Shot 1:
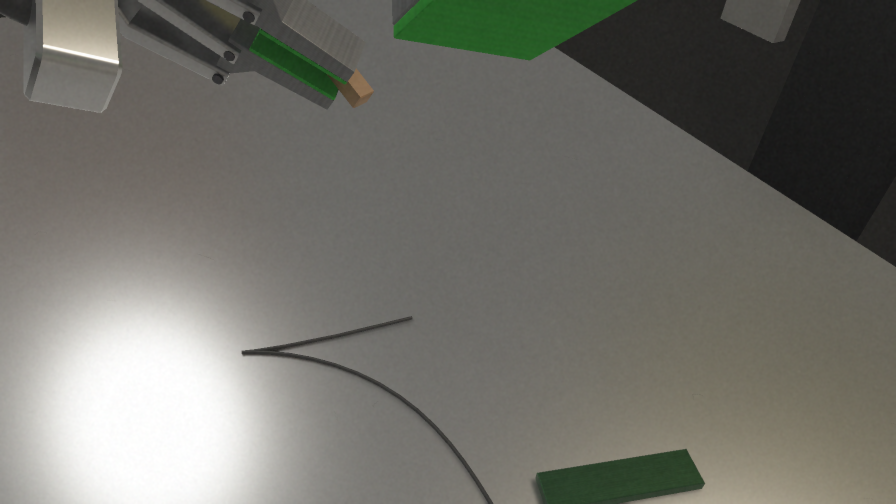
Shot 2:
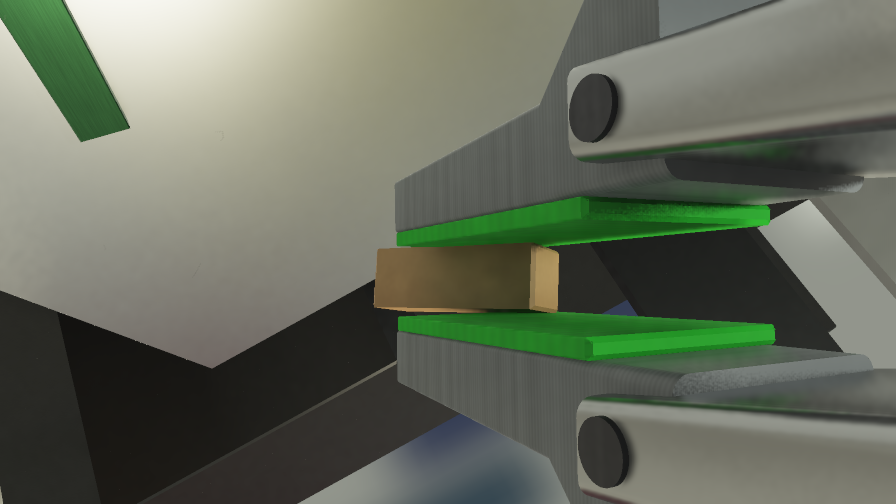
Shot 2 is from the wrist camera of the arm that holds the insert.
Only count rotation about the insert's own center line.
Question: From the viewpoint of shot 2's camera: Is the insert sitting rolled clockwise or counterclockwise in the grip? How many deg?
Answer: 7° clockwise
